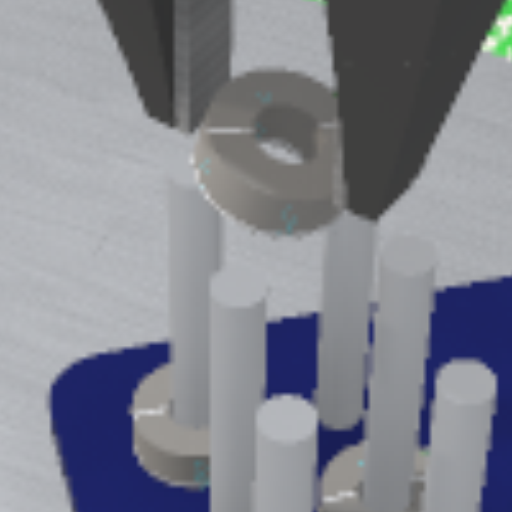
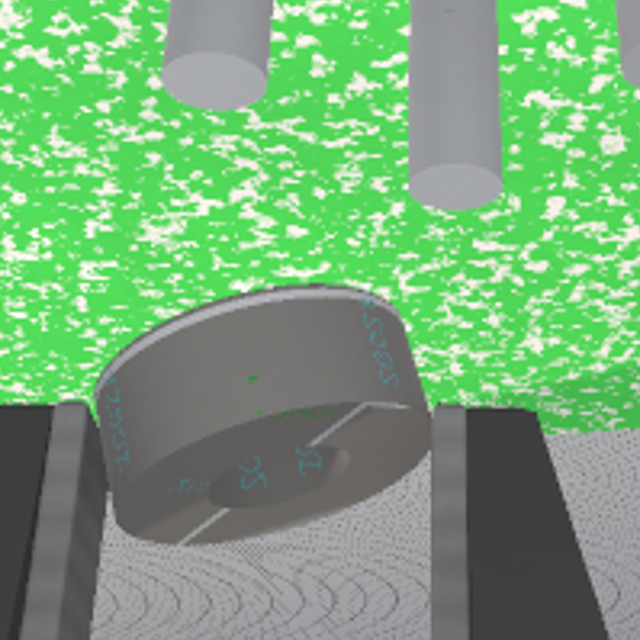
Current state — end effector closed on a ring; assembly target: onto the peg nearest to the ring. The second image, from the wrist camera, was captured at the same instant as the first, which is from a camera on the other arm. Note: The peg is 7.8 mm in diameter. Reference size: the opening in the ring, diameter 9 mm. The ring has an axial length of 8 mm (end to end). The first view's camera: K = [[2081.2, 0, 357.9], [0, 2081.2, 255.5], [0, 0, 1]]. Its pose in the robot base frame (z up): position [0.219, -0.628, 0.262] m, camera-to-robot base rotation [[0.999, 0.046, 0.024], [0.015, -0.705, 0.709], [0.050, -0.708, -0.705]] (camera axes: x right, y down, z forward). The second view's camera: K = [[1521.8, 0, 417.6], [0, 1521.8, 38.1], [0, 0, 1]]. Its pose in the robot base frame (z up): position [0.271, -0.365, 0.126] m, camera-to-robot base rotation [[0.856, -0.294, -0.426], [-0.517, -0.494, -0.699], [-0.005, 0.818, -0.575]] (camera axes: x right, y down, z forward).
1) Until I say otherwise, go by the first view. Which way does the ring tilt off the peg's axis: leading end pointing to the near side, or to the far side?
Far side

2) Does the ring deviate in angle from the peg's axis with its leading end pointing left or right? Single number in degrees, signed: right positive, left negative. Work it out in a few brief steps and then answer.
Leading end at [271, 172]
10 mm back along its center line: [292, 123]
If it were straight, that would be at [273, 111]
The difference has a component of 19.6 px right
At about 8.31 px/mm, that's 19.6 / 8.31 = 2.4 mm
Its tail end leans asin(2.4 / 10) = 14° that way, so its leading end points left
So: -14

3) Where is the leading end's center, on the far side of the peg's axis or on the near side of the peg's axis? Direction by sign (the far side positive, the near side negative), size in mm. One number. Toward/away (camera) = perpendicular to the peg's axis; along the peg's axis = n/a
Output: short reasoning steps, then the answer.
The first view: leading end at [271, 172], peg at [238, 286]
The second view: leading end at [250, 361], peg at [214, 82]
Let g be the gap along the axis, d the offset away from the first view's camera, and s the offset to the right in the first view
s ≈ 4.0 mm
In the first view it looks 14.1 mm out along the axis: 0.7 g + 0.72 d - 0.01 s = 14.1
In the second view it looks 17.7 mm out along the axis: 0.84 g - 0.4 d - 0.37 s = 17.7
Solving: g = 22.0 mm, d = -1.7 mm
So: -1.7
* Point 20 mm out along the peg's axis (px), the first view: [239, 175]
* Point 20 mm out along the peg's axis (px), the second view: [189, 336]
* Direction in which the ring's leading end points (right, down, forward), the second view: [-0.28, -0.79, 0.55]
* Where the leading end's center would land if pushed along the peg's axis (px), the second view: [271, 76]
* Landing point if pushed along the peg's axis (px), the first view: [268, 296]
